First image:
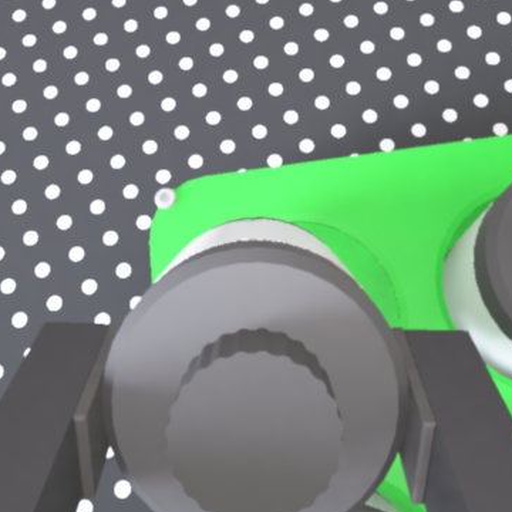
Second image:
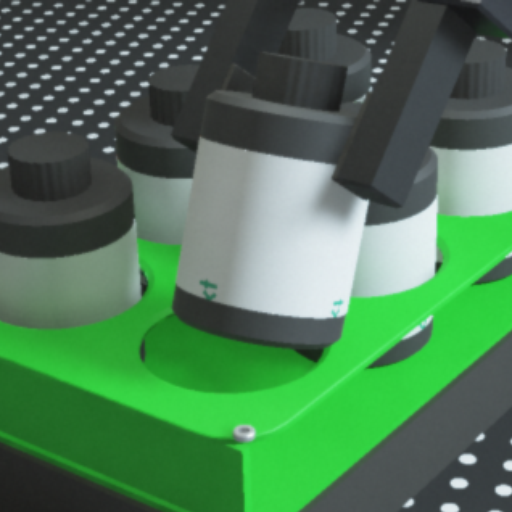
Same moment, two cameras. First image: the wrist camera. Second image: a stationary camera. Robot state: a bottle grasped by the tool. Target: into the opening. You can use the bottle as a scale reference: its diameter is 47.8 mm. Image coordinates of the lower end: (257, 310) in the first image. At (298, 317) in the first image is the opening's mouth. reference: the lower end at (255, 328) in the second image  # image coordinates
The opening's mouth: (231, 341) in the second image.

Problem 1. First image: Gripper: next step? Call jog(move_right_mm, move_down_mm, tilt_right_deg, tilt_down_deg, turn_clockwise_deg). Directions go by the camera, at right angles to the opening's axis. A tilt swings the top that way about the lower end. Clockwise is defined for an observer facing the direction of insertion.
jog(10.1, 0.6, -4, -21, 0)
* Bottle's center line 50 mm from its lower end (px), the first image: (255, 378)
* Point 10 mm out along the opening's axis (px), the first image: (297, 311)
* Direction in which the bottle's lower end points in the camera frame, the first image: [0.00, -0.05, 1.00]
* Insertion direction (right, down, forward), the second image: [0.06, 0.85, 0.52]
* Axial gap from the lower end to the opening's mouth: 8.2 mm
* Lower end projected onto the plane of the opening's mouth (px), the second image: (255, 353)
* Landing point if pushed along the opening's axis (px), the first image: (259, 315)

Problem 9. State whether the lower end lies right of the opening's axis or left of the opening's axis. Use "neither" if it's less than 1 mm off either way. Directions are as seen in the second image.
Right

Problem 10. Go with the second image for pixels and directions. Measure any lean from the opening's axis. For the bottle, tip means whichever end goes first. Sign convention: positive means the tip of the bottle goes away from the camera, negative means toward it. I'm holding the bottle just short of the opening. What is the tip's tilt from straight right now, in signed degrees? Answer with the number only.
-18

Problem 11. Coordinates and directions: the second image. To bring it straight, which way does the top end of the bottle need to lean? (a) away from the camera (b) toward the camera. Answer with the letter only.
b
